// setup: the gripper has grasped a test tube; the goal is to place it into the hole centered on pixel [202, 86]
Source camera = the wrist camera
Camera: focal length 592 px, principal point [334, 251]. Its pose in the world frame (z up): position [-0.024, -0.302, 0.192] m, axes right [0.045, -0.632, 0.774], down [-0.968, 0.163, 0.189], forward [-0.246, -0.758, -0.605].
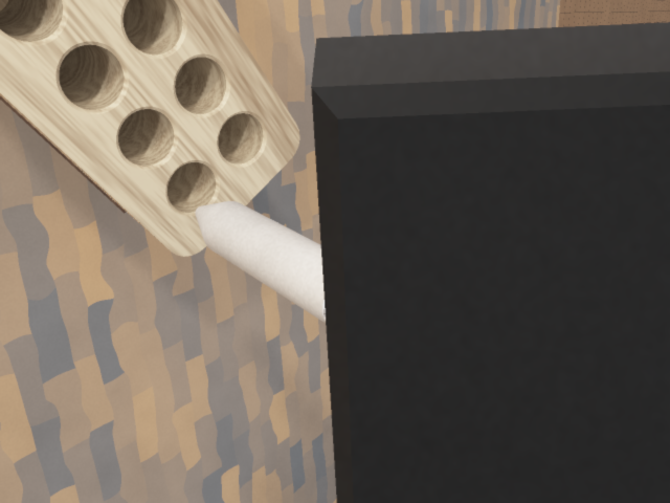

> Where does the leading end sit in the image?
[200, 212]
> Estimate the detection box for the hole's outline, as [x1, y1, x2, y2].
[176, 57, 227, 114]
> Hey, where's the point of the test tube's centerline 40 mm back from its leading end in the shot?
[303, 271]
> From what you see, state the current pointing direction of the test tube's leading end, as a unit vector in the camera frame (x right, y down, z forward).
[-0.67, -0.35, 0.65]
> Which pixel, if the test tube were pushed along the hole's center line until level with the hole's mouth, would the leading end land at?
[159, 181]
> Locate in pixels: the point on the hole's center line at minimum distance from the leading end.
[250, 107]
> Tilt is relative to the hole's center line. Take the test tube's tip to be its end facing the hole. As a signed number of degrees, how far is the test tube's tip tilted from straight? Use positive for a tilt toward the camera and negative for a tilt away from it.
+2°
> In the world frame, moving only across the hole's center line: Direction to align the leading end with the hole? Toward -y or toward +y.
-y
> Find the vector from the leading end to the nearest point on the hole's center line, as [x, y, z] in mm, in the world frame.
[26.1, -10.0, 6.8]
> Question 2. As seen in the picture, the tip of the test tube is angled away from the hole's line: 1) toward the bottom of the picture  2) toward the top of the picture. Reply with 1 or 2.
1
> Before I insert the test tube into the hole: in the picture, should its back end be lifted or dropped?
Dropped
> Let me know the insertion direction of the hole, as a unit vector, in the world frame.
[0.18, -0.18, -0.97]
